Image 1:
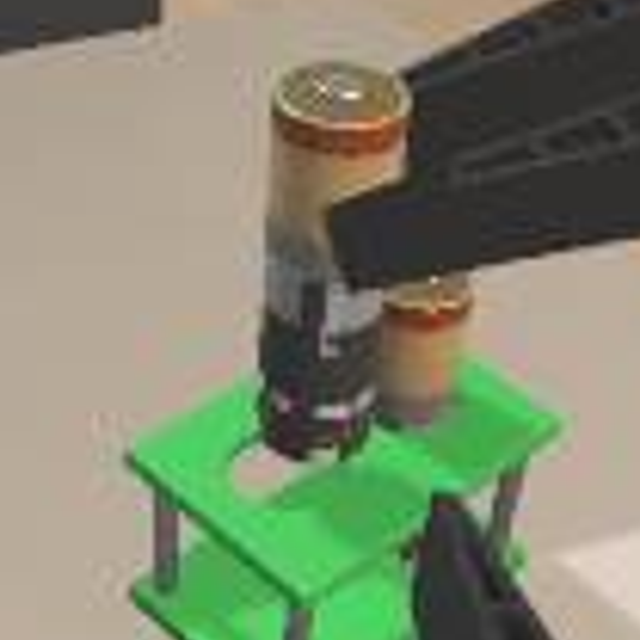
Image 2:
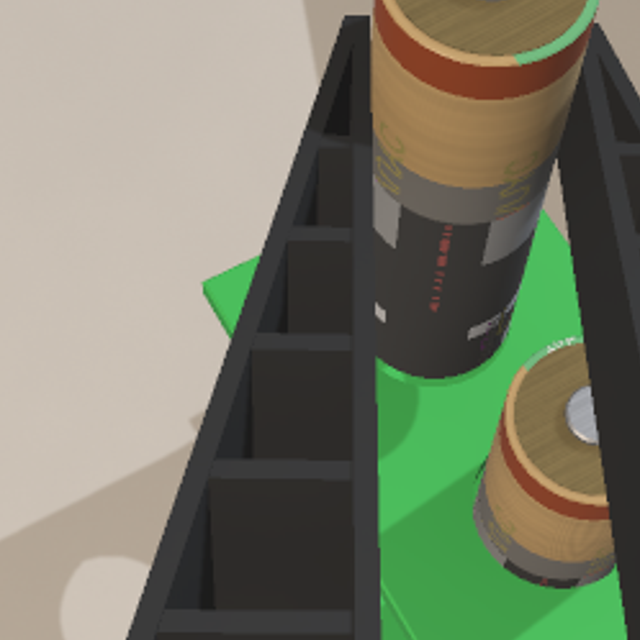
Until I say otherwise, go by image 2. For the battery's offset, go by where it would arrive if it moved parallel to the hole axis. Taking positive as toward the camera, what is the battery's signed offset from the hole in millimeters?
+4.4 mm
